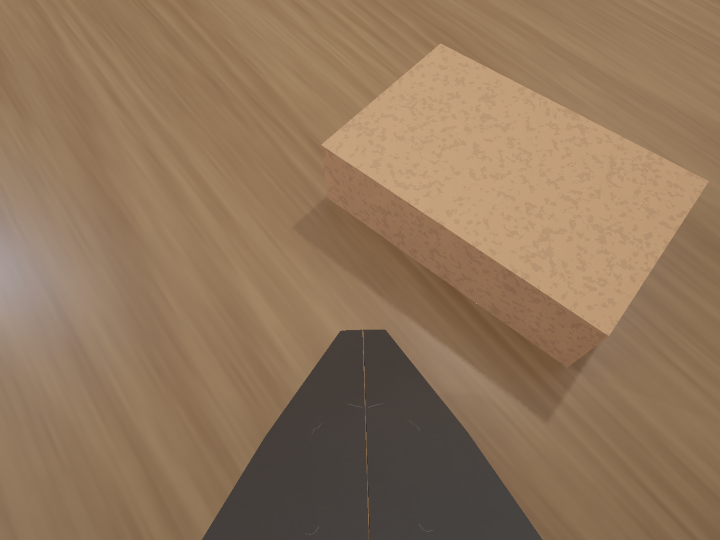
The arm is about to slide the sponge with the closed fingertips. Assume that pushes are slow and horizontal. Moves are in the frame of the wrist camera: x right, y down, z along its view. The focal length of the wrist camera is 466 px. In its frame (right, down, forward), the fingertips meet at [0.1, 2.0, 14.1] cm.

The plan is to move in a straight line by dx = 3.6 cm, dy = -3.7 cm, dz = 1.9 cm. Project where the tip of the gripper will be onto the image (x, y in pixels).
[468, 220]

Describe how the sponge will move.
It slides along with almost no turn.
